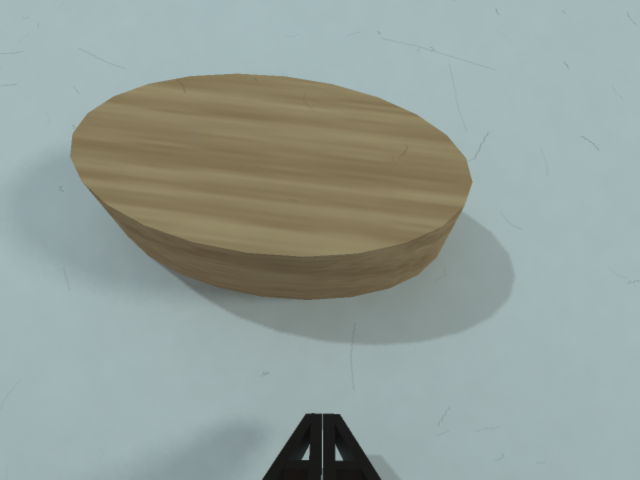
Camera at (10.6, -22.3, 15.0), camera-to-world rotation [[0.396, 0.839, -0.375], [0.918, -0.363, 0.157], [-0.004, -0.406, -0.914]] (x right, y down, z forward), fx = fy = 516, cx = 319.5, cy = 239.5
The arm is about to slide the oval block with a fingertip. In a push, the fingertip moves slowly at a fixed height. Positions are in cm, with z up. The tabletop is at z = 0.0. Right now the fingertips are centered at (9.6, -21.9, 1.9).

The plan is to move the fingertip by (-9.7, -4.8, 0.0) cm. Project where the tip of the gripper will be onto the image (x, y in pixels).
(43, 173)

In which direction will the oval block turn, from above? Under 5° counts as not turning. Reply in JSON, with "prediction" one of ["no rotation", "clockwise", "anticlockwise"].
{"prediction": "no rotation"}

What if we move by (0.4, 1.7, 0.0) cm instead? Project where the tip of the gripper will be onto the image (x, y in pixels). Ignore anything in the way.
(395, 410)
